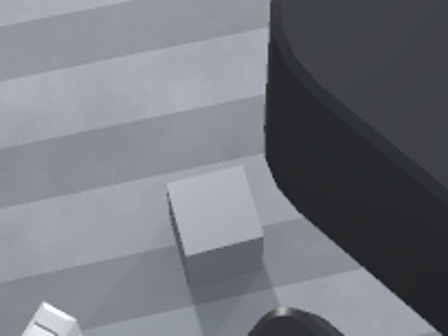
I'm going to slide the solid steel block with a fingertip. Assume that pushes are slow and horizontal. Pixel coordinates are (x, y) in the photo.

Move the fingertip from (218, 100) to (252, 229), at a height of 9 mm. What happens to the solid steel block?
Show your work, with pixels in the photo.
In the photo, it goes mostly down.
The center of mass is at (215, 228). Projected to the push's height, it's at (215, 236).
The push's line passes right of the center of mass.
Pushing down, right of the center of mass, turns it clockwise.
Answer: It slides, and turns clockwise by about 55° (seen from above).
